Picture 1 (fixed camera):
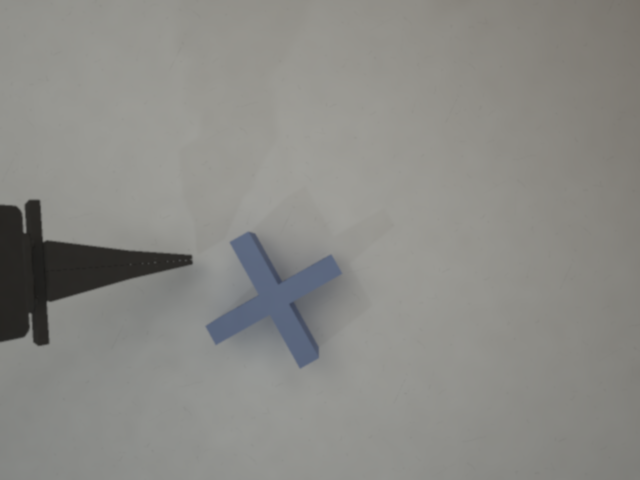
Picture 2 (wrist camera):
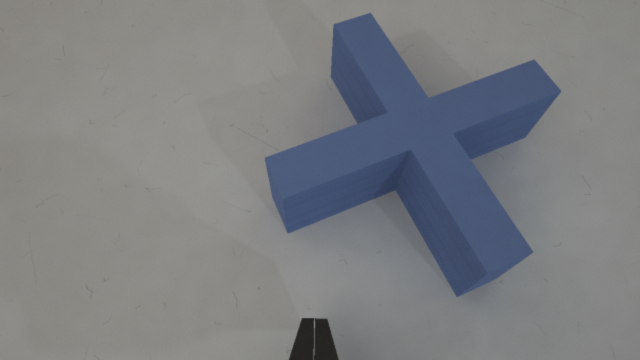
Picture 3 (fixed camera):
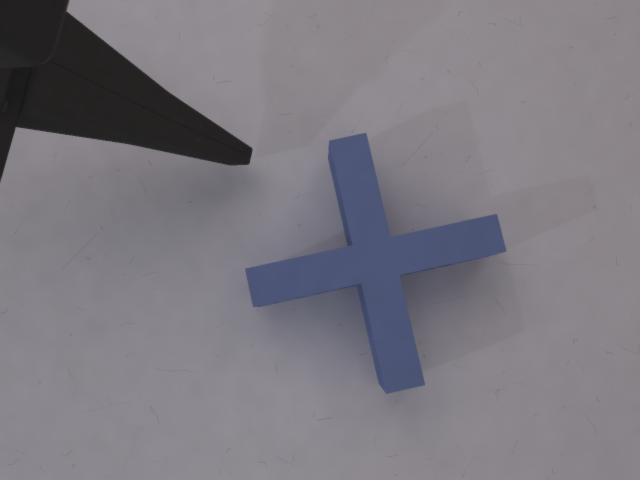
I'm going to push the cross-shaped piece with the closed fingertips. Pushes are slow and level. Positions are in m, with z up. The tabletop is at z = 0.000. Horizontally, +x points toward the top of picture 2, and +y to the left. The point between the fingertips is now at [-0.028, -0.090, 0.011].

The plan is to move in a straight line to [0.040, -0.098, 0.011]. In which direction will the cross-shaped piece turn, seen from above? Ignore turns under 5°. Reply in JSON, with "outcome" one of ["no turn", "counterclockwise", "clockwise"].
{"outcome": "clockwise"}

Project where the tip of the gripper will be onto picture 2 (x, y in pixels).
[334, 149]

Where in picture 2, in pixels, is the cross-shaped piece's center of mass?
[411, 146]

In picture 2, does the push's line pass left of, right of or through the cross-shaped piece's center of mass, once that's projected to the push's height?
Left of it

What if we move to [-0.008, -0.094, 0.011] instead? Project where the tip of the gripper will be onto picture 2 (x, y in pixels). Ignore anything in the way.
[326, 273]
